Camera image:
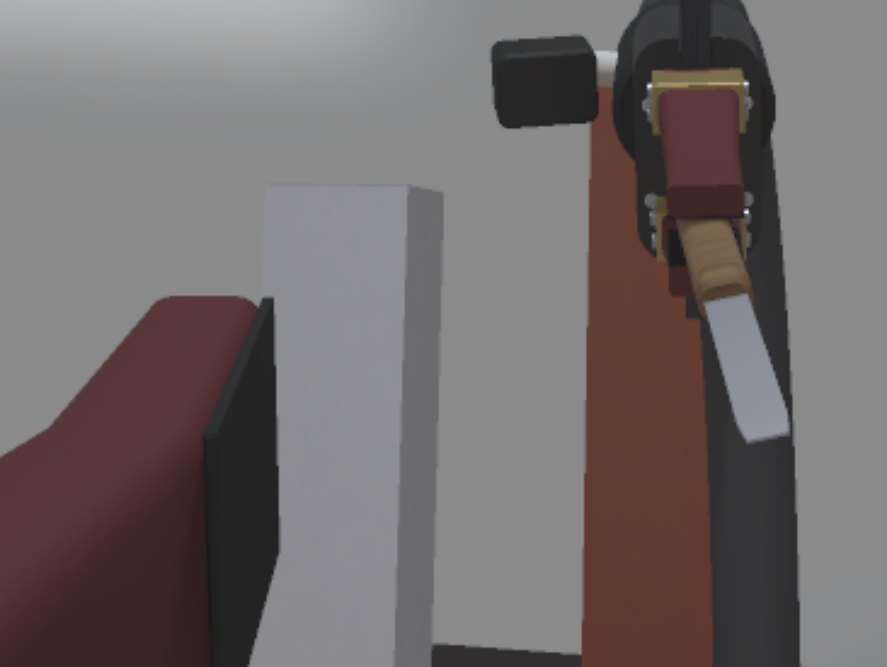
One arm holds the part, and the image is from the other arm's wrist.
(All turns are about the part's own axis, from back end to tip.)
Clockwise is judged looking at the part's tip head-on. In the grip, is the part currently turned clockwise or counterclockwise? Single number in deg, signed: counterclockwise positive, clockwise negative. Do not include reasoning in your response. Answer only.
+10
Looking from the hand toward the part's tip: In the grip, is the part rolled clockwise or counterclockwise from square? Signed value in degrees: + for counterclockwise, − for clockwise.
-10
